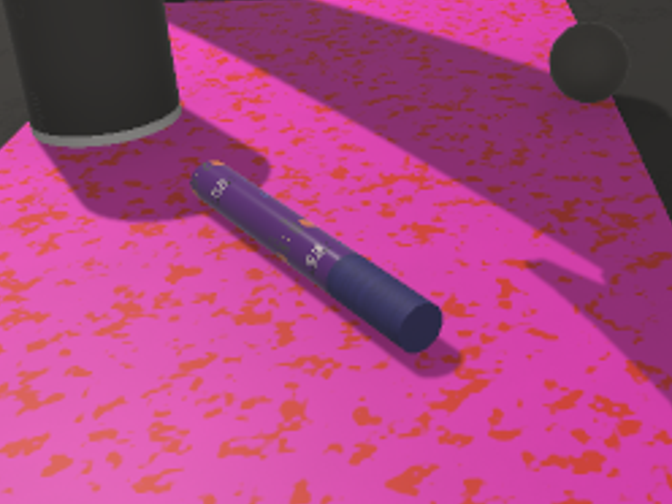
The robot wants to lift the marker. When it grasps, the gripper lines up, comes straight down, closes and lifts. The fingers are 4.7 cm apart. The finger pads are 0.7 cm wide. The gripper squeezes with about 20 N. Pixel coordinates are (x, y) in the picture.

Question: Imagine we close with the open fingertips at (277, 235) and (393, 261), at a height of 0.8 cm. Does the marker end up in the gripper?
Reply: No
